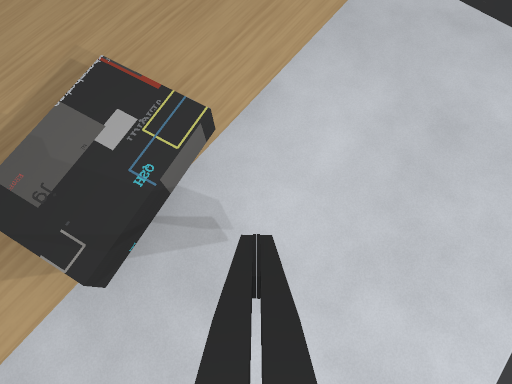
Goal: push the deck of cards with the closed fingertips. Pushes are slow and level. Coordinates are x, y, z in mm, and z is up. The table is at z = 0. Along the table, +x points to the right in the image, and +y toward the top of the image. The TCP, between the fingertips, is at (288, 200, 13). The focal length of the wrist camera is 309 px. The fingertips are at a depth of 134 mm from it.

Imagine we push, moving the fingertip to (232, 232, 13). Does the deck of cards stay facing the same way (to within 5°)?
Yes

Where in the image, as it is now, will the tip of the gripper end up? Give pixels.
(134, 175)

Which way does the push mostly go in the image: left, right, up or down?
left

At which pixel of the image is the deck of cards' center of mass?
(103, 163)

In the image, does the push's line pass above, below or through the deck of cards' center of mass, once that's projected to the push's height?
Through it
